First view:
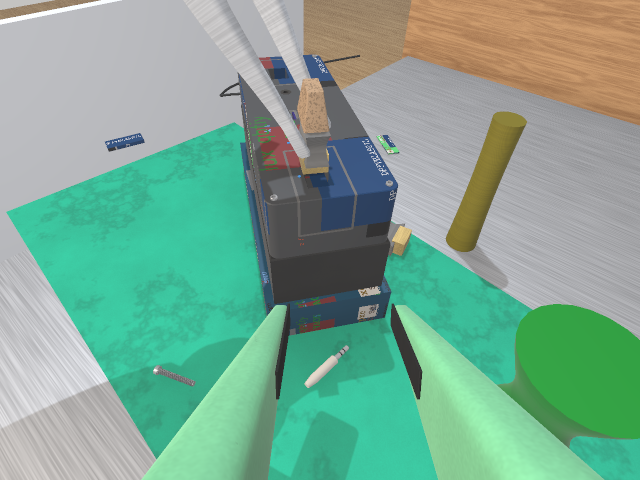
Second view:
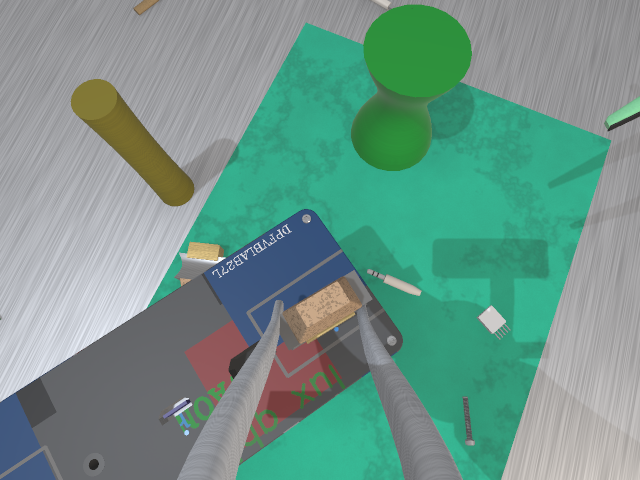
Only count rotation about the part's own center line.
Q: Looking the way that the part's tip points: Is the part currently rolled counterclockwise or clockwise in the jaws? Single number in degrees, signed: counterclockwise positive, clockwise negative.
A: 31
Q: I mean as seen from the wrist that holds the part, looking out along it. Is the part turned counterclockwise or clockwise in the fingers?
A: counterclockwise
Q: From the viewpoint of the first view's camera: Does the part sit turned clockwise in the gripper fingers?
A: no
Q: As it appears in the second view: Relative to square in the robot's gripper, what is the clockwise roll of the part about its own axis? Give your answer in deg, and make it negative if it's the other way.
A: -31
